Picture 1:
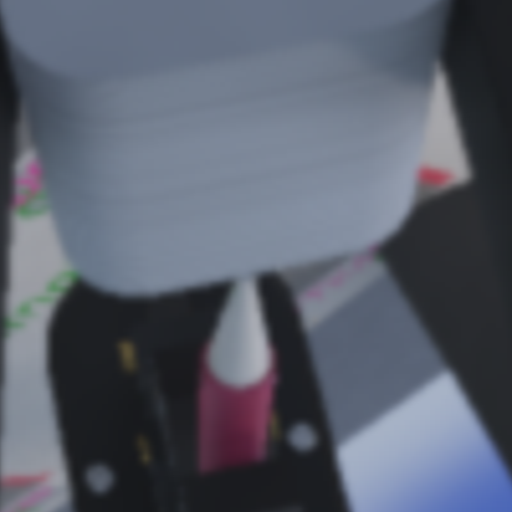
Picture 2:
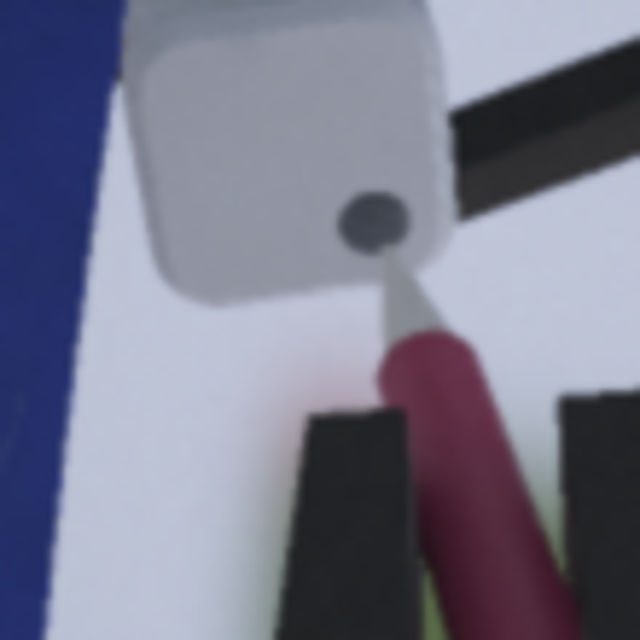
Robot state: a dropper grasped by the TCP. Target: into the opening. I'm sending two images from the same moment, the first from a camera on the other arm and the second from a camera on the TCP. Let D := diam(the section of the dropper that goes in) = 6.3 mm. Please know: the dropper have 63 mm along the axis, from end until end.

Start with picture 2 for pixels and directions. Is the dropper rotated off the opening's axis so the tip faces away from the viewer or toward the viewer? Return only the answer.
away
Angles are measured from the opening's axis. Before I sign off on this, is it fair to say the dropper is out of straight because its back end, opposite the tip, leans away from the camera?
No
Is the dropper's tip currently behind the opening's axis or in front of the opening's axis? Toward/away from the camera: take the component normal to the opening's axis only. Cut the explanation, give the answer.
in front
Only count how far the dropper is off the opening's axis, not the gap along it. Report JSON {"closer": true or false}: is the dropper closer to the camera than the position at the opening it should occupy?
{"closer": true}
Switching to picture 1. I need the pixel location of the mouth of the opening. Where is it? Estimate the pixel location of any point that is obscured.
(316, 182)
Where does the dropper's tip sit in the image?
(245, 276)
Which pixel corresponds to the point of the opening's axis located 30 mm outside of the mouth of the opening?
(305, 320)
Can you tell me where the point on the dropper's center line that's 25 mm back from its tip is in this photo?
(236, 380)
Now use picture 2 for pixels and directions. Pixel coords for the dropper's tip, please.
(387, 251)
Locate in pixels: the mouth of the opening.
(374, 223)
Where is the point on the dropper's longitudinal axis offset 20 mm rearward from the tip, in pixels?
(429, 376)
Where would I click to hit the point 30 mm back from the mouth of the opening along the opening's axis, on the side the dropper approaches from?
(415, 412)
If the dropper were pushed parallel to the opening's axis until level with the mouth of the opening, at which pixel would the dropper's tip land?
(368, 164)
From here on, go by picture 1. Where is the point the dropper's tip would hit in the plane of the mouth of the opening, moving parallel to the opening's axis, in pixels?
(244, 198)
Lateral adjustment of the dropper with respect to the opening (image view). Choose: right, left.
Right
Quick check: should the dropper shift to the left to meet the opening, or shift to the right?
It should shift to the right.
